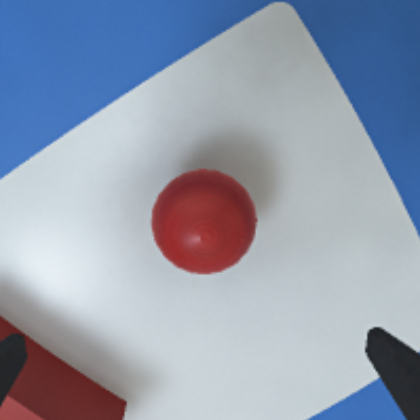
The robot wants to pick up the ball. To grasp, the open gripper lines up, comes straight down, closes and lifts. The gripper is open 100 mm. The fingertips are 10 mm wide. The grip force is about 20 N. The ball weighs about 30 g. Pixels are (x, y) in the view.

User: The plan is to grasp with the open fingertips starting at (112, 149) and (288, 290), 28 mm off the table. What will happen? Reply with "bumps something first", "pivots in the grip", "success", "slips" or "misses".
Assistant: success
